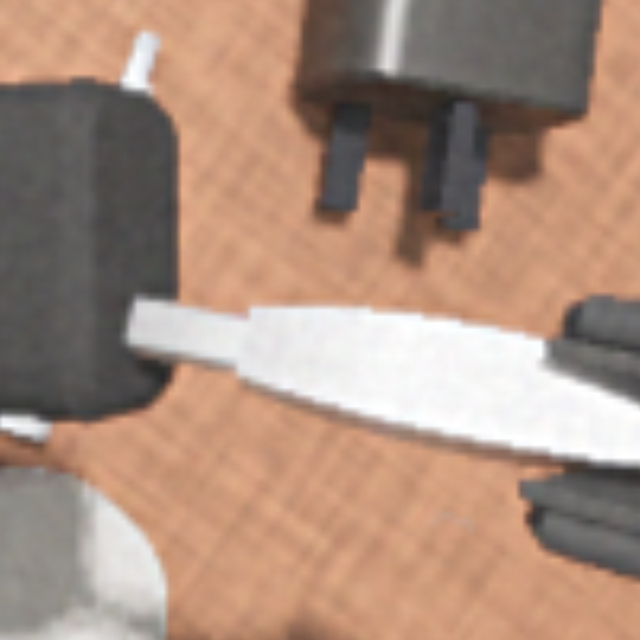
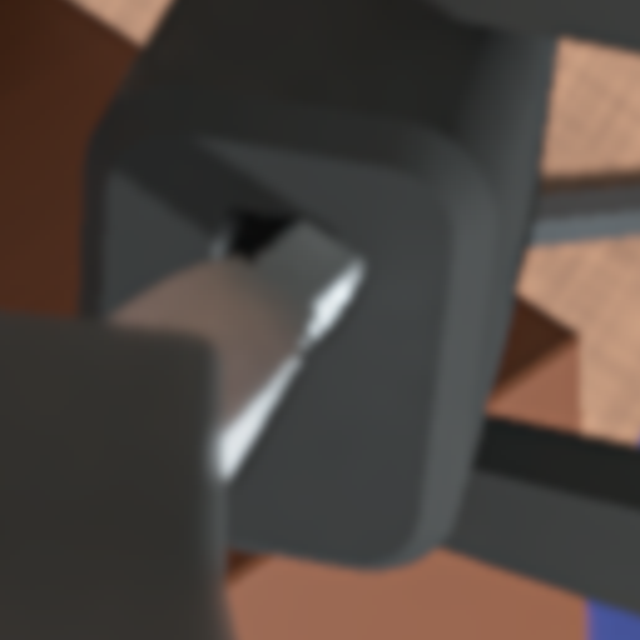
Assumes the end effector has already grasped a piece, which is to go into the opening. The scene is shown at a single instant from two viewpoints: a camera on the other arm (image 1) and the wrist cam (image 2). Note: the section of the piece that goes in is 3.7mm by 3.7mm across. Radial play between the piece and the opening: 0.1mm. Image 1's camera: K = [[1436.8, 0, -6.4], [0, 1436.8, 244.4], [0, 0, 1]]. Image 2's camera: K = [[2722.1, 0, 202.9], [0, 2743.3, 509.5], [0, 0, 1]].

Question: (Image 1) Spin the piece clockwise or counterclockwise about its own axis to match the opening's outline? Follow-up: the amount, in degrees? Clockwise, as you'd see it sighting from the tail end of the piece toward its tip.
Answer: 21 deg counterclockwise
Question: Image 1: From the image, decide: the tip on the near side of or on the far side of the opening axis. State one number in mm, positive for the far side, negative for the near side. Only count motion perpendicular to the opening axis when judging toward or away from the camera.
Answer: -2.8
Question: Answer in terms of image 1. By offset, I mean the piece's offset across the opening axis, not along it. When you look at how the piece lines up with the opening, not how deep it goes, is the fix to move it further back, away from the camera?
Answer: Yes
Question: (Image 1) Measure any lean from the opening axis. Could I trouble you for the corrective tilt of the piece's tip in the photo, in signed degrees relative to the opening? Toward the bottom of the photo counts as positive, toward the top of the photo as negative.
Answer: +9°
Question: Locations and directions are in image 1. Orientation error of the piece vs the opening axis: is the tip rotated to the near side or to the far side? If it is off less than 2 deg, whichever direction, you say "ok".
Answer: Near side
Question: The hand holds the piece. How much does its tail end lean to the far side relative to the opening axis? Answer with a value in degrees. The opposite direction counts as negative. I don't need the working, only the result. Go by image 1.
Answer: 9
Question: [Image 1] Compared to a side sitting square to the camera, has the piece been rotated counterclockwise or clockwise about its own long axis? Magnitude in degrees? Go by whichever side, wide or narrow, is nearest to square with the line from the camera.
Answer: Unclear from this view: somewhere between 60 deg clockwise and 1 deg counterclockwise. I'd look again from closer, or from another side.
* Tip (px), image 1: (135, 326)
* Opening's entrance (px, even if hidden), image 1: (143, 327)
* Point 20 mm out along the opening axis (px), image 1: (405, 335)
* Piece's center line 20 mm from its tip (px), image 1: (406, 380)
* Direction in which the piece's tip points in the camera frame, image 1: [-0.92, -0.17, 0.35]
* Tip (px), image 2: (315, 269)
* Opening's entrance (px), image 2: (259, 249)
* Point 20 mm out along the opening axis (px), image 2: (157, 482)
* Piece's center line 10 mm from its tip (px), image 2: (242, 339)
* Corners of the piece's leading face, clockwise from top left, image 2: (300, 217), (366, 260), (330, 321), (265, 279)
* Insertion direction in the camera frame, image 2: [0.23, -0.56, 0.80]
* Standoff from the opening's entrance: 0.6 mm
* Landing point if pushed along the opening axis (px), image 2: (318, 263)
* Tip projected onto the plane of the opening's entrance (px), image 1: (128, 326)
